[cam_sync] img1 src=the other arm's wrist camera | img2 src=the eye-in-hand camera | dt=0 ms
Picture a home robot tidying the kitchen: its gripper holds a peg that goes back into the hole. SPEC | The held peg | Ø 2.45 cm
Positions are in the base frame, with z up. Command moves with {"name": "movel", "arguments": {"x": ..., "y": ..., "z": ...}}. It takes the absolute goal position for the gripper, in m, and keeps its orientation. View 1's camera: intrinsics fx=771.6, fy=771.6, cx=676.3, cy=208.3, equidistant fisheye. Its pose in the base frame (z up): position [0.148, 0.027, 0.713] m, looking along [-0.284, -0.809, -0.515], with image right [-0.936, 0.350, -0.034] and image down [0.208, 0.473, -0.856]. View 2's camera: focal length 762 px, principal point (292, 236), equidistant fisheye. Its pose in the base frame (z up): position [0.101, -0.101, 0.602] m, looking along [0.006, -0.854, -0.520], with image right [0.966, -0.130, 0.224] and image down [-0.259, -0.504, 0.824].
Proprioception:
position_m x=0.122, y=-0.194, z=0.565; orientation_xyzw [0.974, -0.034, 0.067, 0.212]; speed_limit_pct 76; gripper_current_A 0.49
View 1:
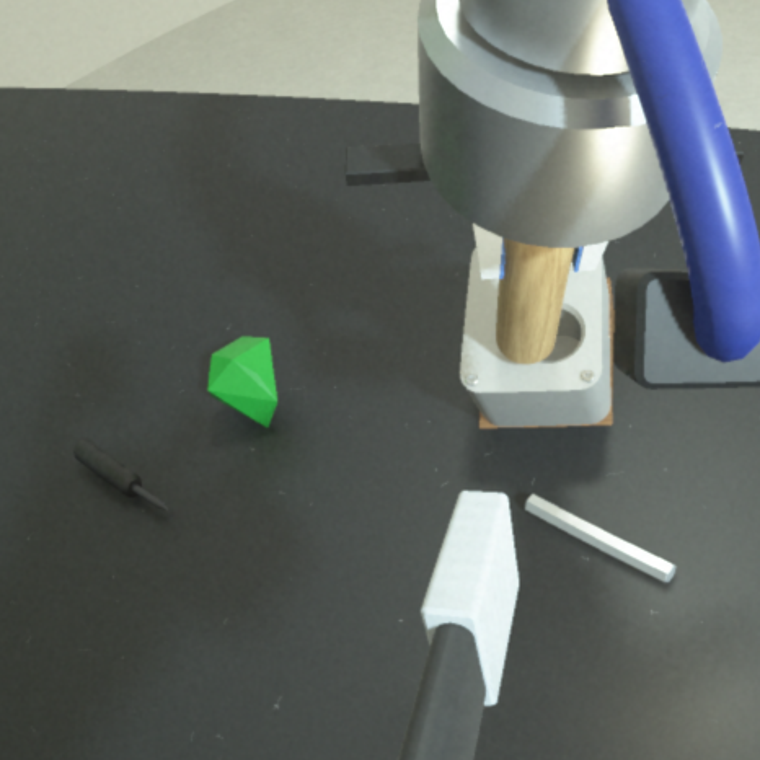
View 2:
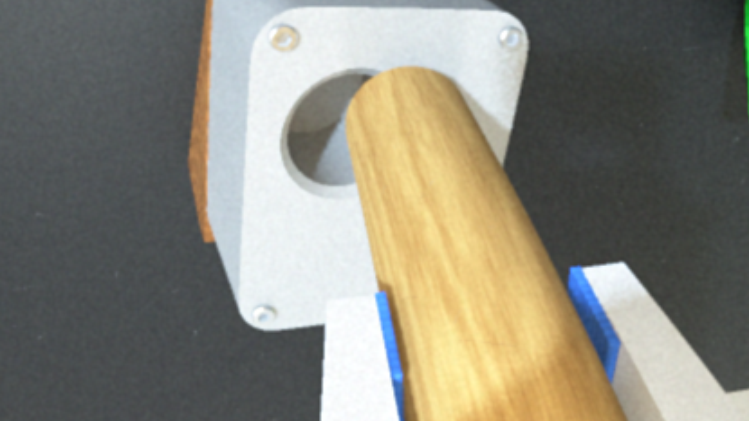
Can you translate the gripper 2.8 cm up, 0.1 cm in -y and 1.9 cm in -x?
{"name": "movel", "arguments": {"x": 0.103, "y": -0.195, "z": 0.593}}

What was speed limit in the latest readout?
76%

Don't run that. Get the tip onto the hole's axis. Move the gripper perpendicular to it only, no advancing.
{"name": "movel", "arguments": {"x": 0.111, "y": -0.195, "z": 0.567}}
